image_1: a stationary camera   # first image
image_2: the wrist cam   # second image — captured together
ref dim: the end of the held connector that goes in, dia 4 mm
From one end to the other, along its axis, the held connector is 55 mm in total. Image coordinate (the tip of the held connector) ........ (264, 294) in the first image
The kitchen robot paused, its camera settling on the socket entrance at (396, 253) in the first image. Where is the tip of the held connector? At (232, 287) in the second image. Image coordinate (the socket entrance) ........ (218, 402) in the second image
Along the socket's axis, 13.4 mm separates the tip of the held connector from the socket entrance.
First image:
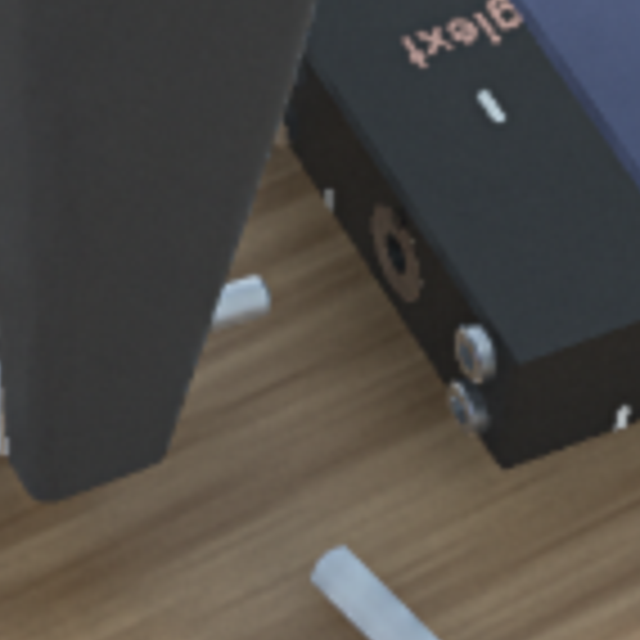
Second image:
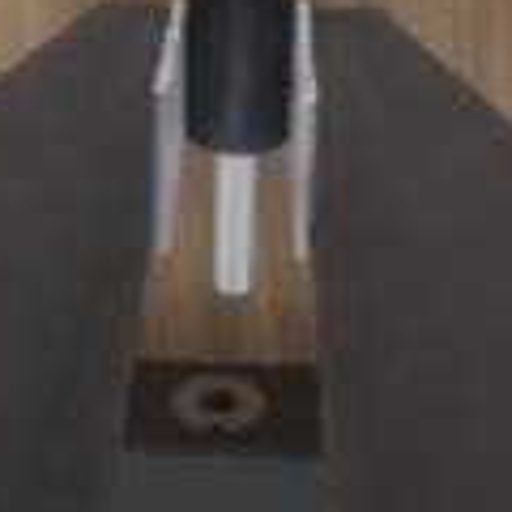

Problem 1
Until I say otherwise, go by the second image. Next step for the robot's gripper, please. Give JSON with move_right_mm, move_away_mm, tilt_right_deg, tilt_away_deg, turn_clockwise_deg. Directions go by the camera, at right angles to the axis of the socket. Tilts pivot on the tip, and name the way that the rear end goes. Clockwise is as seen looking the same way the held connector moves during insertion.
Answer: {"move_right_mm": -1.2, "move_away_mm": -0.8, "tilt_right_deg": 0, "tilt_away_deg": 3, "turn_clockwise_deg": 0}
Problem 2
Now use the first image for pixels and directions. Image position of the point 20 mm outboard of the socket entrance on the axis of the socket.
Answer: (208, 319)
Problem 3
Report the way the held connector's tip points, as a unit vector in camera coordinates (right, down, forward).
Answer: [0.88, -0.24, 0.40]
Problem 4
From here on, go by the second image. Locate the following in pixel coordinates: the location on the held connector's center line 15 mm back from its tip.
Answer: (236, 157)
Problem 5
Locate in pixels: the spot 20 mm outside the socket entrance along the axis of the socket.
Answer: (221, 233)
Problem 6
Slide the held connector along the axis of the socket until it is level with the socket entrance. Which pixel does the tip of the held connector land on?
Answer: (229, 398)
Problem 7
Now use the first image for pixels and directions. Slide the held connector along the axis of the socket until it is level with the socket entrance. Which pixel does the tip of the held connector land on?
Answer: (389, 250)
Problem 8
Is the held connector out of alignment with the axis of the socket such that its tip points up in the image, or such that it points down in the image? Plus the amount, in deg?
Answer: Down, 2°
